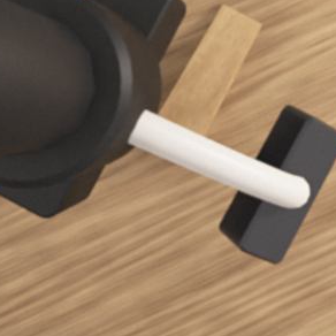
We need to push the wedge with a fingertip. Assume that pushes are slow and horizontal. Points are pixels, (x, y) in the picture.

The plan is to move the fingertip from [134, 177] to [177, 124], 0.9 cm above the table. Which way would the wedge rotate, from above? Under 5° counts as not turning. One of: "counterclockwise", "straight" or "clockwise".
straight
